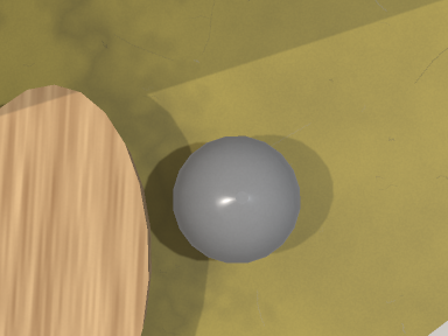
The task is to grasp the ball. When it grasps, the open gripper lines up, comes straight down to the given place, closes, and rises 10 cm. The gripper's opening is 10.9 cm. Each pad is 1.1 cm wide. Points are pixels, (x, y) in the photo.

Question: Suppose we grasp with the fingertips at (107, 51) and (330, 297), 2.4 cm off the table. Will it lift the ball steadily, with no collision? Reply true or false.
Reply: true
